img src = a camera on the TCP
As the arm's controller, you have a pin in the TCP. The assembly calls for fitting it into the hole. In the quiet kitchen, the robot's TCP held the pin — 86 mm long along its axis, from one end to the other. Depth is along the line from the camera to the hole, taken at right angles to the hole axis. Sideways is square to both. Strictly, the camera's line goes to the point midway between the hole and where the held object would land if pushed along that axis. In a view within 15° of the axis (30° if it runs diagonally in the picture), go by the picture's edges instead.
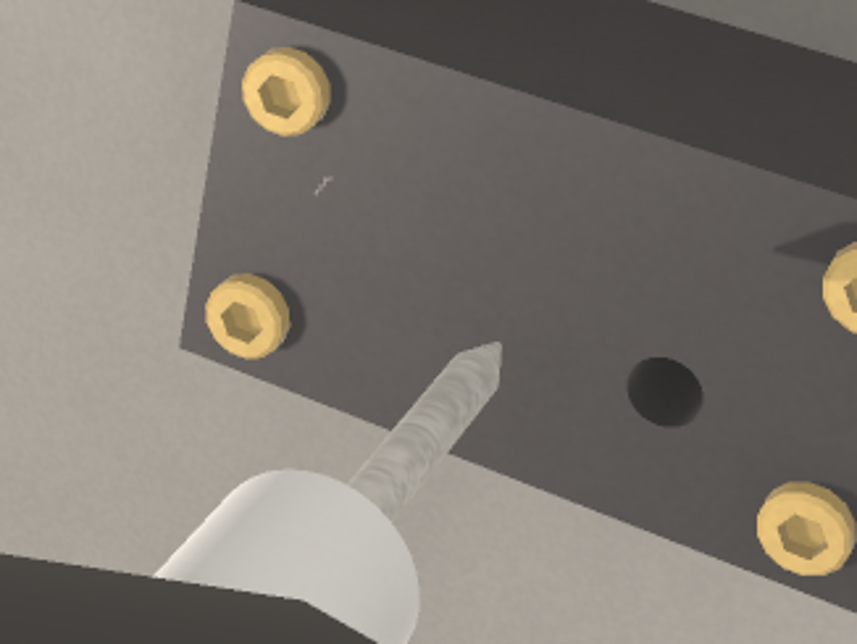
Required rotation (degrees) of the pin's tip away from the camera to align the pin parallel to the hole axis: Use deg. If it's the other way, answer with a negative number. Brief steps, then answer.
If it were straight, the pin would be seen about 32° from end-on
It's seen about 30° from end-on
Its back end leans 32 - 30 = 2° towards the camera, so its tip points away from the camera
Final answer: -2
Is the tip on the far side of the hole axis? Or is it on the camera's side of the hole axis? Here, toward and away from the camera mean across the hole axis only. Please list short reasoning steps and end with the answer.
Tip at (498, 345), hole at (664, 392)
Gap along the axis ≈ 15.7 mm
Pushed straight in, it lands at (570, 252)
Its miss has a component of 62.1 px towards the camera
Scale that way ≈ 12.14 px/mm
Offset = 62.1 / 12.14 = 5.1 mm
Final answer: Camera's side
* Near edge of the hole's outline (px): (684, 365)
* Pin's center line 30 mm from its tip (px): (328, 554)
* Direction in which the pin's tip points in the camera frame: [0.48, -0.24, 0.85]
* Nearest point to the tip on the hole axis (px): (600, 497)
